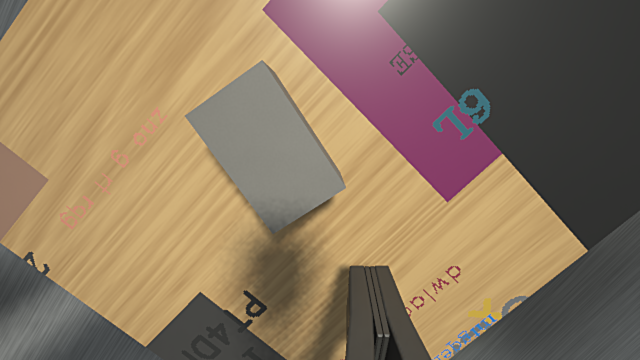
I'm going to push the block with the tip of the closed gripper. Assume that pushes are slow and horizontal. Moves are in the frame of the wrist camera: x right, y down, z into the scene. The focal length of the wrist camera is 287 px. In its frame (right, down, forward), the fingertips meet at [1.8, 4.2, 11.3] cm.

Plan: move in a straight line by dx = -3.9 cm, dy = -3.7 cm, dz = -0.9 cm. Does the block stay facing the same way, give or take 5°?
No.

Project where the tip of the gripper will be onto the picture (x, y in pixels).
[263, 192]
